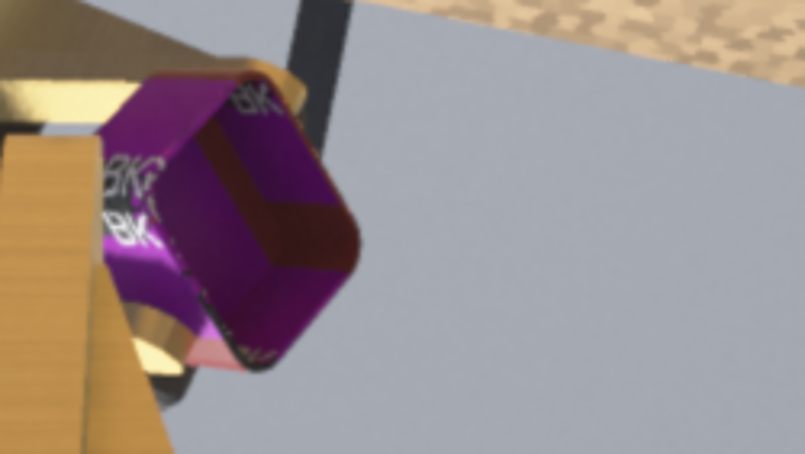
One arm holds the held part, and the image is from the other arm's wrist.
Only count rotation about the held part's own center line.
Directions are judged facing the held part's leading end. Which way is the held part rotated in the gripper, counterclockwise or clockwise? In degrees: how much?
clockwise, 20 deg
